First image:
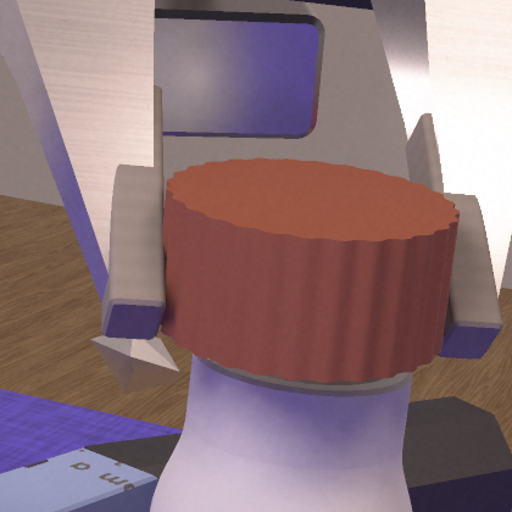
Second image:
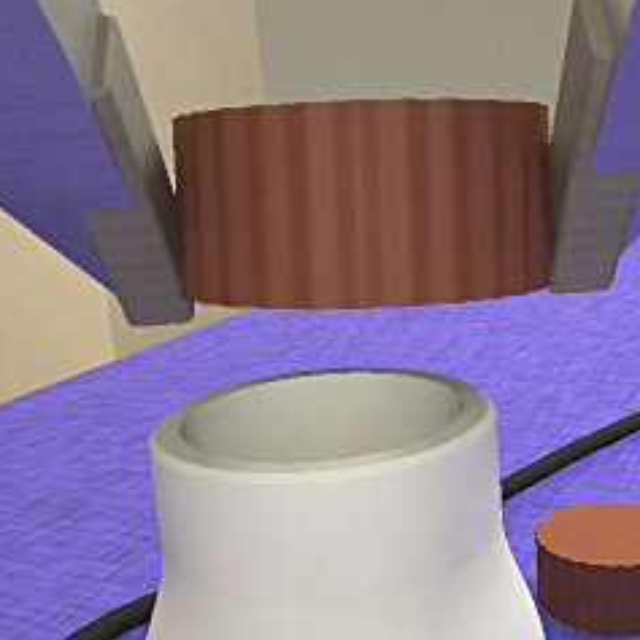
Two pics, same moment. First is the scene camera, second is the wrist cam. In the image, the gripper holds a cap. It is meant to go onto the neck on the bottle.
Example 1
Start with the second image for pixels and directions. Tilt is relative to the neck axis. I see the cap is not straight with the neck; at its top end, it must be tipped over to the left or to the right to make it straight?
It must be tipped to the left.
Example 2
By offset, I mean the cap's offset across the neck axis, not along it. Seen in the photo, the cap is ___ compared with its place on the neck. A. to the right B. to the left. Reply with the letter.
A
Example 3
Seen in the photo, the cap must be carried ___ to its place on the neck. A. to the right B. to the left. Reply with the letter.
B
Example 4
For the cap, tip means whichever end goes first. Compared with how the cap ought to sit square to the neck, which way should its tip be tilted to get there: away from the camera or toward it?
Away from the camera
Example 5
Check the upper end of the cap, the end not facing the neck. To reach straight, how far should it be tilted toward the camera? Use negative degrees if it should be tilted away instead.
5°
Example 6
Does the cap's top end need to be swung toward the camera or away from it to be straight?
The top end needs to be swung toward the camera.
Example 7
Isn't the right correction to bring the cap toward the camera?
Yes
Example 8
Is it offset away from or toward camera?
Away
